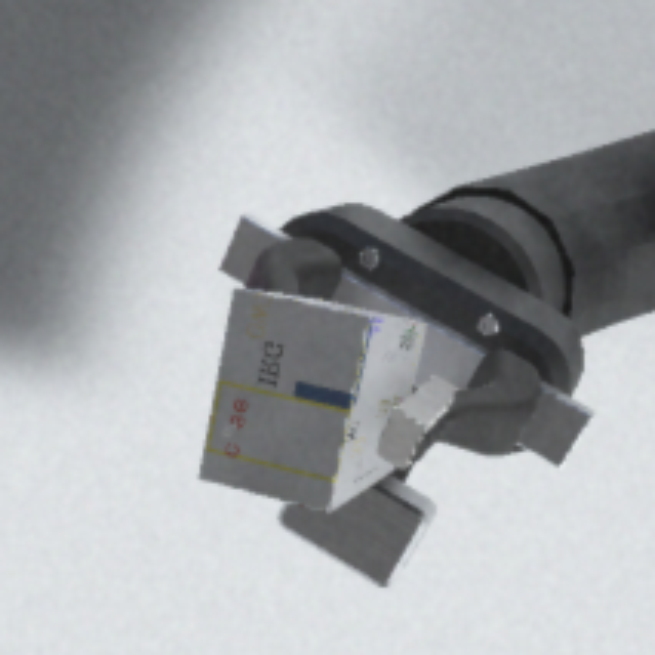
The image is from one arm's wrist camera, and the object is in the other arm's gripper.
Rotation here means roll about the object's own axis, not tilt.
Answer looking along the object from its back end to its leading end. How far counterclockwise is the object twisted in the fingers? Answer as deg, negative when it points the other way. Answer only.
-17
